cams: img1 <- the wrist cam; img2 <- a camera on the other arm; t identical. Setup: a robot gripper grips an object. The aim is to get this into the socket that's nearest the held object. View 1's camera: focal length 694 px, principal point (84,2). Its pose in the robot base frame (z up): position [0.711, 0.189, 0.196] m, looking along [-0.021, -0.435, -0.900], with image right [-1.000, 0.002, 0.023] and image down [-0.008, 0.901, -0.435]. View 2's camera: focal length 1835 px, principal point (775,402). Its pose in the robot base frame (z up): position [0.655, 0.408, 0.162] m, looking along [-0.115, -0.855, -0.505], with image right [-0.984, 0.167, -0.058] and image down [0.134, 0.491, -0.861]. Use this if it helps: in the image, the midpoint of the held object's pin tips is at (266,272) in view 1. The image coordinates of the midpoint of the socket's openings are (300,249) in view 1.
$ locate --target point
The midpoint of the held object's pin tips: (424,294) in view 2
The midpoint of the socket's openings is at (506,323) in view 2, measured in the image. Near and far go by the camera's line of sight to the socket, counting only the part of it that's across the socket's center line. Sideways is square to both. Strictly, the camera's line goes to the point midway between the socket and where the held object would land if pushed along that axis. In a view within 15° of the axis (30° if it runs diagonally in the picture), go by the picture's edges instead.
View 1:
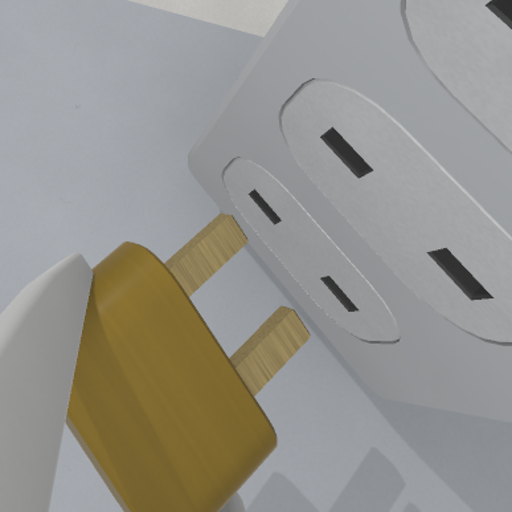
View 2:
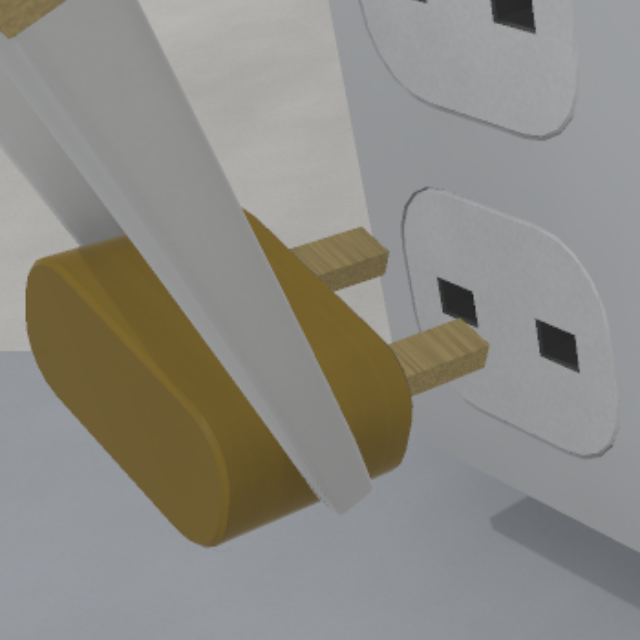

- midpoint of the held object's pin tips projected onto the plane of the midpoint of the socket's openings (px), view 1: (306,235)
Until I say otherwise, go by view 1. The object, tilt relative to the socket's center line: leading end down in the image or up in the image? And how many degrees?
up, 1 degree
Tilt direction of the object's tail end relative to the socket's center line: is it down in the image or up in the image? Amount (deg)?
down, 1 degree
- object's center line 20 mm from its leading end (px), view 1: (194,343)
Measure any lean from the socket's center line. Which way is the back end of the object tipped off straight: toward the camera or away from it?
The back end is tipped toward the camera.
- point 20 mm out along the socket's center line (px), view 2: (393,379)
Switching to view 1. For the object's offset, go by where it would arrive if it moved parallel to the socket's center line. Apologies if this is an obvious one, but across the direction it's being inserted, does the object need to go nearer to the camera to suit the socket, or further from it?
further
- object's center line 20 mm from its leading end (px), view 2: (301,338)
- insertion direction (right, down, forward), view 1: [0.79, -0.54, 0.28]
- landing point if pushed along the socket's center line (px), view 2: (488,265)
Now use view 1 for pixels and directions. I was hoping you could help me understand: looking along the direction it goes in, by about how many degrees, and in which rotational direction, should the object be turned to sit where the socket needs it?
20° counterclockwise
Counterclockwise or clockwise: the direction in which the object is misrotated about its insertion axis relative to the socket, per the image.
clockwise
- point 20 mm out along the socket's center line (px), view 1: (232,312)
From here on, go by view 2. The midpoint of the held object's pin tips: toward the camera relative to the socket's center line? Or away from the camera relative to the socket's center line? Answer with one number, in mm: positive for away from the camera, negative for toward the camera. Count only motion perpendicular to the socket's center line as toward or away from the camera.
-2.7
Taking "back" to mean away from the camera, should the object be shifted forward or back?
back
